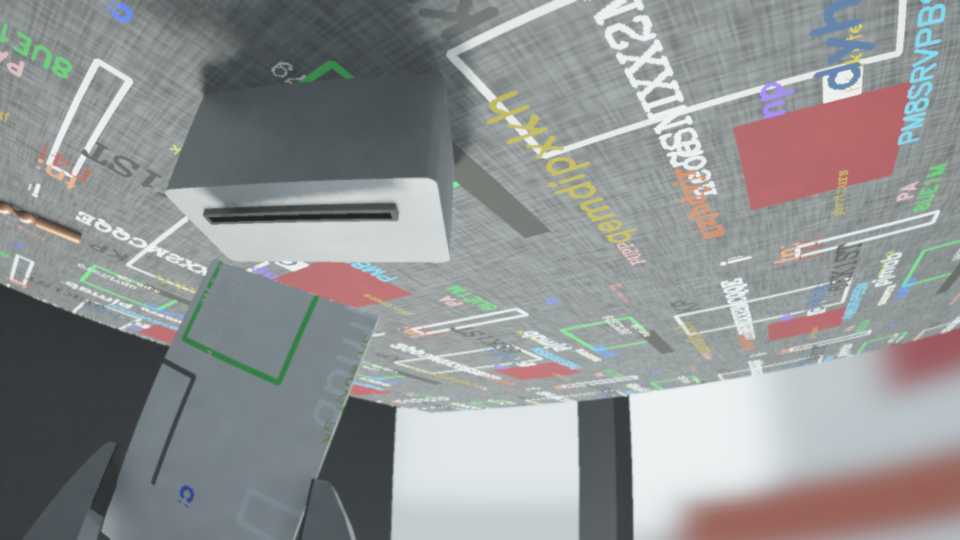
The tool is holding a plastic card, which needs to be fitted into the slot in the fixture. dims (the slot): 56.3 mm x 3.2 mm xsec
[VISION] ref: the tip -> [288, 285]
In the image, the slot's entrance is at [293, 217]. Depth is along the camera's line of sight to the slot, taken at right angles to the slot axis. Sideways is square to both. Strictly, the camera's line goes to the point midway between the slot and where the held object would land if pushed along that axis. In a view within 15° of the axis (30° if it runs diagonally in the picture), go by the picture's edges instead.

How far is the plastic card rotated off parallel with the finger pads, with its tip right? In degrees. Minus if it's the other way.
17

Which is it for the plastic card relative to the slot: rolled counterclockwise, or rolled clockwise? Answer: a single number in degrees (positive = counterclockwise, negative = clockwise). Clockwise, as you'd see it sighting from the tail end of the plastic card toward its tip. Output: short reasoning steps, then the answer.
Across its tip, its midline runs from [217, 259] to [374, 315]
Matched to the slot, that would run from [217, 259] to [374, 315]
So it's rolled about 0°
Answer: 0

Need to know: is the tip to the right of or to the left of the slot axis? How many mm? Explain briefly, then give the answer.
Tip at [288, 285], slot at [293, 217]
Gap along the axis ≈ 19.7 mm
Pushed straight in, it lands at [301, 220]
Its miss has a component of 7.6 px right
Scale that way ≈ 3.5 px/mm
Offset = 7.6 / 3.5 = 2.2 mm
Answer: Right, 2.2 mm

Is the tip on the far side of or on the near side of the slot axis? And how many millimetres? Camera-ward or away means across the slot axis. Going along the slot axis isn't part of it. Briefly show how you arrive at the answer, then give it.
Tip at [288, 285], slot at [293, 217]
Gap along the axis ≈ 19.7 mm
Pushed straight in, it lands at [301, 220]
Its miss has a component of 1.3 px to the far side
Scale that way ≈ 1.67 px/mm
Offset = 1.3 / 1.67 = 0.8 mm
Answer: Far side, 0.8 mm

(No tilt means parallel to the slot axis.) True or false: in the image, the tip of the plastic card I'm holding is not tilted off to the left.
True
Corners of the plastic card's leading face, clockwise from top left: [217, 259], [374, 314], [375, 315], [218, 260]
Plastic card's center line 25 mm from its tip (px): [249, 372]
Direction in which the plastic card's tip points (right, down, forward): [0.31, -0.86, 0.40]
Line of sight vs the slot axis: 62 deg
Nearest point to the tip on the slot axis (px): [281, 283]
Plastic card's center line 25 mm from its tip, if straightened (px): [274, 378]
